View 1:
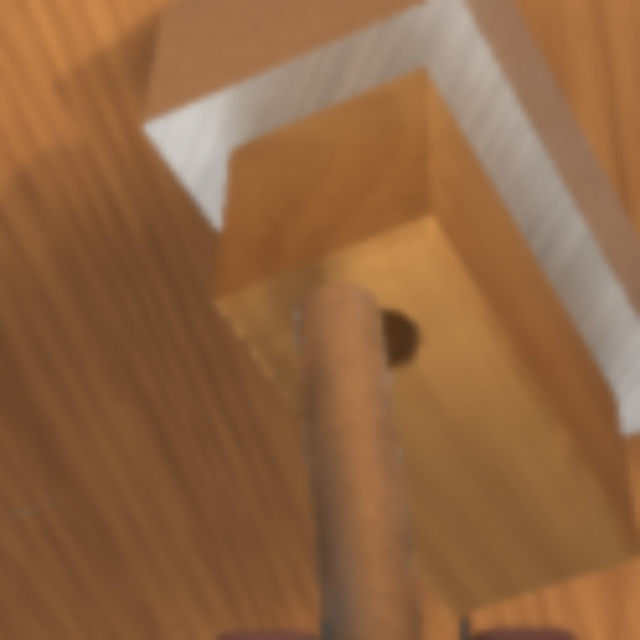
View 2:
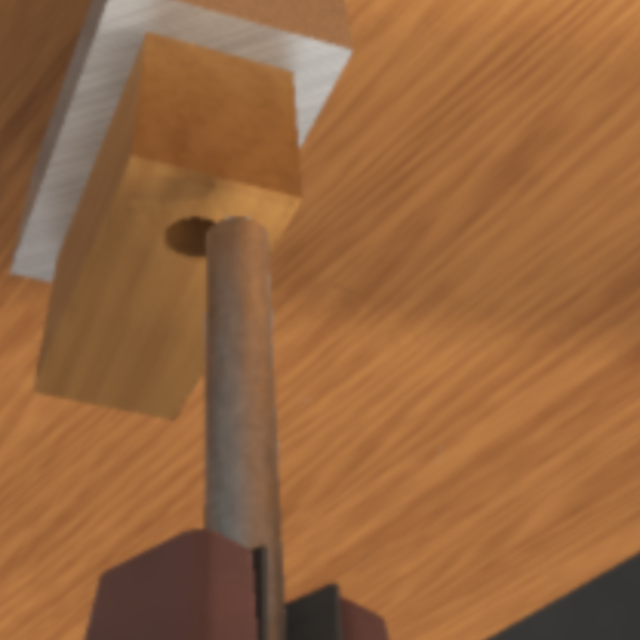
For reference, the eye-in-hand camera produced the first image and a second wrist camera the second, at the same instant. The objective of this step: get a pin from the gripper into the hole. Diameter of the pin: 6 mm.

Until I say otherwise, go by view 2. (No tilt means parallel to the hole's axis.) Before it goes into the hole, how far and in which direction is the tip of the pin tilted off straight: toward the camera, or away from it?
6.6° toward the camera
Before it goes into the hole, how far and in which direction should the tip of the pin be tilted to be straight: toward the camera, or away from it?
6.6° away from the camera
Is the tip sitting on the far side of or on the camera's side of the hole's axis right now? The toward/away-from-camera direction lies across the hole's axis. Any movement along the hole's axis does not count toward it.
camera's side
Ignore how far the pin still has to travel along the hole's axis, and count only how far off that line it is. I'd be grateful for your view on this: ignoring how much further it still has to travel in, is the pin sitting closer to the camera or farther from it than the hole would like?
closer
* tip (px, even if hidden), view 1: (336, 304)
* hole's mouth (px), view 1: (379, 341)
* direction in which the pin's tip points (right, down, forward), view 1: [-0.09, -0.67, 0.74]
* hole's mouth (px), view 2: (195, 239)
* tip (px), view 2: (236, 229)
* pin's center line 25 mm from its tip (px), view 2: (242, 511)
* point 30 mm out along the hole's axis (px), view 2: (183, 539)
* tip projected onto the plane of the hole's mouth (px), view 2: (236, 183)
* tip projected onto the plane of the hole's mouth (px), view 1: (337, 252)
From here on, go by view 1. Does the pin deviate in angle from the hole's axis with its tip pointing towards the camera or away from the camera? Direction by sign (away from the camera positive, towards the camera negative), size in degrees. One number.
-3.8
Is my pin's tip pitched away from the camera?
No.
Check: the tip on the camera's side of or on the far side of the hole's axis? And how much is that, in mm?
camera's side, 8.9 mm
